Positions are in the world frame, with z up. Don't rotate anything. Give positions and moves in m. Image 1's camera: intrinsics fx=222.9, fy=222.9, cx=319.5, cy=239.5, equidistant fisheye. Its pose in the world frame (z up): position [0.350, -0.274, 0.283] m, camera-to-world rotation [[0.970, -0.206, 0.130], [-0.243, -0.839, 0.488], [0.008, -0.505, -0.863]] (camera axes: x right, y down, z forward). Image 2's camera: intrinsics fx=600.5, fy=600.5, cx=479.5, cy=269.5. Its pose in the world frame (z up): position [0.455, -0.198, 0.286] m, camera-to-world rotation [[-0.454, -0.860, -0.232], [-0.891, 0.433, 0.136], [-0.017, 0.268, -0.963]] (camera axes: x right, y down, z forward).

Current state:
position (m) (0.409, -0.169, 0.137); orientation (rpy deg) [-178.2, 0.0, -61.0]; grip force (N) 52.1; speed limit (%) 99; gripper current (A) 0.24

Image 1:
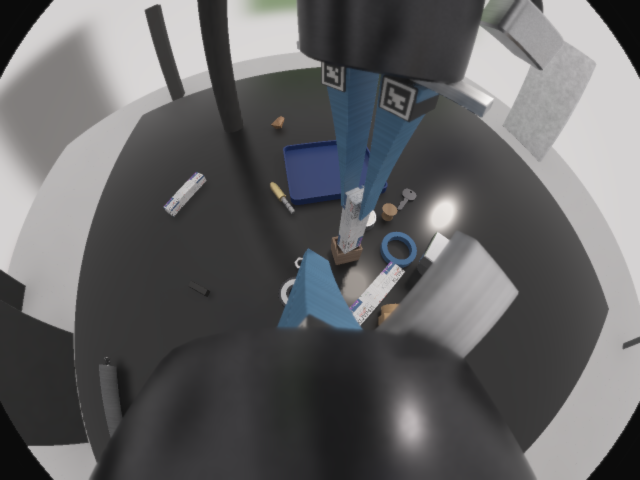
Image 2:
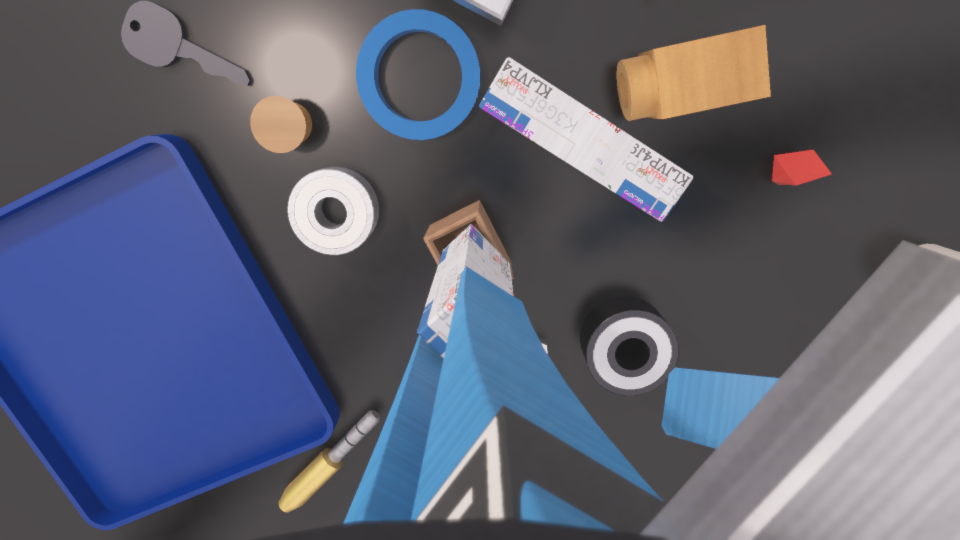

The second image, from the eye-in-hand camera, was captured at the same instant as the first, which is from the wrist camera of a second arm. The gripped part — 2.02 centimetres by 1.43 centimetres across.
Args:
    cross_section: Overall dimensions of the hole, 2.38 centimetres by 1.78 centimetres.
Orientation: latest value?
[-178.2, 0.0, -61.0]
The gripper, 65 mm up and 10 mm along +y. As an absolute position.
(0.409, -0.159, 0.202)
